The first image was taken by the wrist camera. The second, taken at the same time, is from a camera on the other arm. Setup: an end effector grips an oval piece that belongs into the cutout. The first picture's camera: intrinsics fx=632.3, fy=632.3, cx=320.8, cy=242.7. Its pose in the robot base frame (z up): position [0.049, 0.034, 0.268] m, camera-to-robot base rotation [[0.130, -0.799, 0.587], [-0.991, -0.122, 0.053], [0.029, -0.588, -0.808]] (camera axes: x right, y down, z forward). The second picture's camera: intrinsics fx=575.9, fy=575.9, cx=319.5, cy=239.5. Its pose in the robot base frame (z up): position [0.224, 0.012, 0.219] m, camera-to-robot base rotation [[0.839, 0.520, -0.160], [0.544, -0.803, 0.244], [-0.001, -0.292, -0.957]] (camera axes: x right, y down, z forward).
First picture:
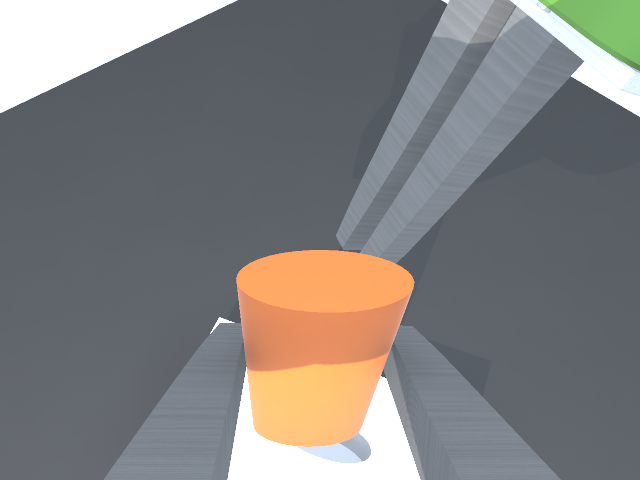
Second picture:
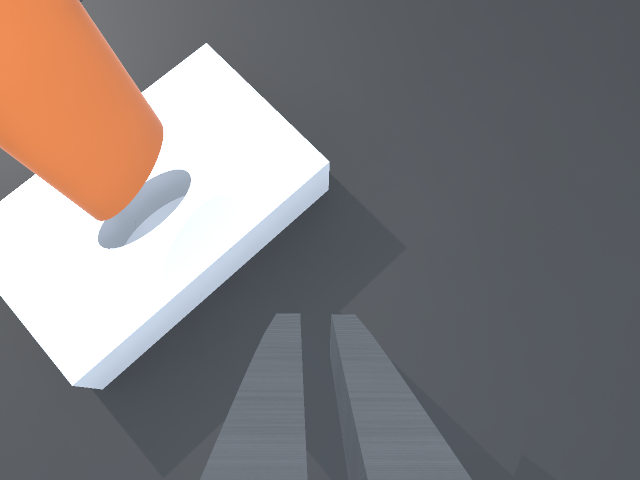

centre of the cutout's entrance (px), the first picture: (322, 435)
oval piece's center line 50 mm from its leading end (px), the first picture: (314, 373)
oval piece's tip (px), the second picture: (127, 168)

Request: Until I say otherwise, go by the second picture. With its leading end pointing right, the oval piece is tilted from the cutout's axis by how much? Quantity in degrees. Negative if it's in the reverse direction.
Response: +3.6
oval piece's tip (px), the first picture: (307, 424)
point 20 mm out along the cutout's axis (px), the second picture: (126, 186)
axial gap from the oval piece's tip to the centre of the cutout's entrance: 20.0 mm
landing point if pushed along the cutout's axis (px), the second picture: (145, 191)
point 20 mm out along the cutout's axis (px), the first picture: (323, 416)
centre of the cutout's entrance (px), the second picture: (145, 208)

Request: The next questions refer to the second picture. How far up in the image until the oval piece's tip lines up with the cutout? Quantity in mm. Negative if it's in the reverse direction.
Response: -6.5
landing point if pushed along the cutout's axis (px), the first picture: (307, 443)

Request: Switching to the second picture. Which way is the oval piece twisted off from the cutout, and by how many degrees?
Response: Counterclockwise, 21.8°

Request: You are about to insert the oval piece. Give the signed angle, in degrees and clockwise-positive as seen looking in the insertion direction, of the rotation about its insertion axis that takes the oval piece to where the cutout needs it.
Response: +21.8°
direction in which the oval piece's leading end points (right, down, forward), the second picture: [0.06, 0.29, 0.95]
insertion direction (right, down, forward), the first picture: [-0.03, 0.59, 0.81]

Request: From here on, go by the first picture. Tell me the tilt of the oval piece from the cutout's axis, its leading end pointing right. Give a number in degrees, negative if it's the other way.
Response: -1.7
